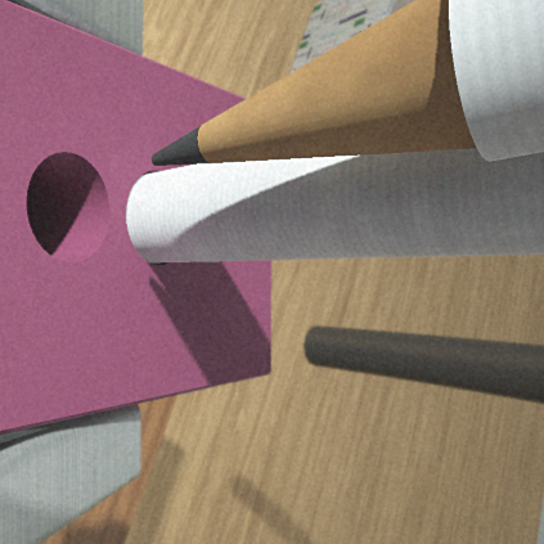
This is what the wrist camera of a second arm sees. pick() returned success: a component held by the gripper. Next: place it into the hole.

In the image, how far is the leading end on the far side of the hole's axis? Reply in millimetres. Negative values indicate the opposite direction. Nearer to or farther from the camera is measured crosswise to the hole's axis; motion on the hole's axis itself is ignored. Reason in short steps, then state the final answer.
Leading end at (155, 159), hole at (70, 207)
Gap along the axis ≈ 8.9 mm
Pushed straight in, it lands at (79, 177)
Its miss has a component of 13.7 px away from the camera
Scale that way ≈ 7.98 px/mm
Offset = 13.7 / 7.98 = 1.7 mm
=> 1.7

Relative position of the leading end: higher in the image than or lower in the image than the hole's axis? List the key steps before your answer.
Leading end at (155, 159), hole at (70, 207)
Gap along the axis ≈ 8.9 mm
Pushed straight in, it lands at (79, 177)
Its miss has a component of 27.8 px up in the image
Scale that way ≈ 10.88 px/mm
Offset = 27.8 / 10.88 = 2.6 mm
=> higher

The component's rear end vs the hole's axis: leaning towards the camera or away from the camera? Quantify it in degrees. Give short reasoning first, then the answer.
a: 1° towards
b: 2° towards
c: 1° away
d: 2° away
Leading end at (155, 159)
20 mm back along its center line: (499, 55)
If it were straight, that would be at (499, 80)
The difference has a component of 2.8 px away from the camera
At about 4.8 px/mm, that's 2.8 / 4.8 = 0.6 mm
Its rear end leans asin(0.6 / 20) = 2° that way, so its leading end points towards the camera
=> d

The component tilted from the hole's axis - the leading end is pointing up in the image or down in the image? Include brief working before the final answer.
Leading end at (155, 159)
20 mm back along its center line: (499, 55)
If it were straight, that would be at (499, 80)
The difference has a component of 25.5 px up in the image
At about 22.1 px/mm, that's 25.5 / 22.1 = 1.2 mm
Its rear end leans asin(1.2 / 20) = 3° that way, so its leading end points down in the image
=> down
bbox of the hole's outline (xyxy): [26, 151, 109, 262]
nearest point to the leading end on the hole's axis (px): (146, 195)
